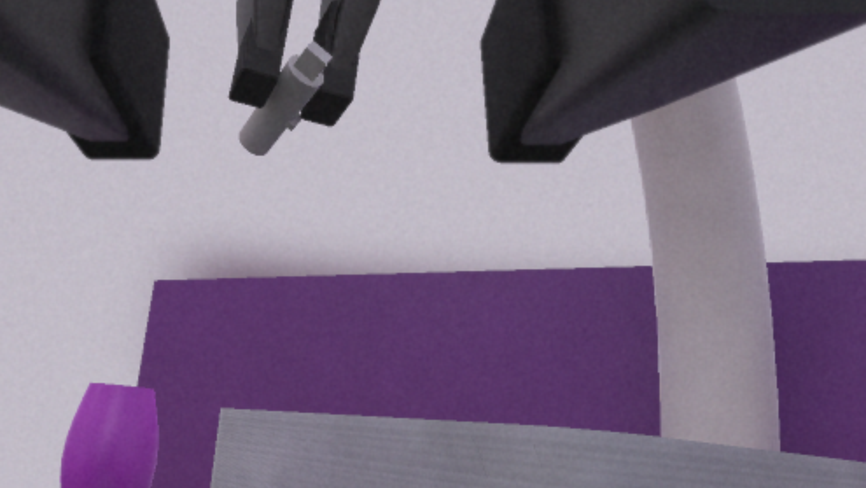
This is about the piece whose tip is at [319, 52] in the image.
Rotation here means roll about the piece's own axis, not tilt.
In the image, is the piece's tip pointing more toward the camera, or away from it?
toward

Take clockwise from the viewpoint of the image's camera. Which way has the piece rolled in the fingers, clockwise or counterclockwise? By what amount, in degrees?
27° clockwise
